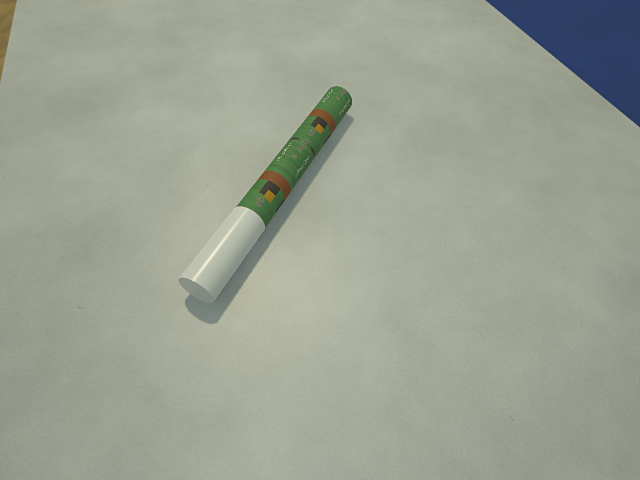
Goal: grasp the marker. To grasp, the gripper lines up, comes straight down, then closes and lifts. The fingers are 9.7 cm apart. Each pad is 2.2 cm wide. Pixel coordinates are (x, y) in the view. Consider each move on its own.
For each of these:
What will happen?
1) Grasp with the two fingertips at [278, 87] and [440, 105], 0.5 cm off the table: A finger catches its edge, and pushes it aside.
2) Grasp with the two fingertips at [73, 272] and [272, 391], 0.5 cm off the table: The fingers miss it, and close on air.
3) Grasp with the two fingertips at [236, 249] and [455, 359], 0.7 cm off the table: A finger hits the marker on the way in.
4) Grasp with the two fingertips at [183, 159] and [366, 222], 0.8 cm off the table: It's held firmly, and lifts cleanly.
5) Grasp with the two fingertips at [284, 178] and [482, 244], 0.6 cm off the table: A finger hits the marker on the way in.
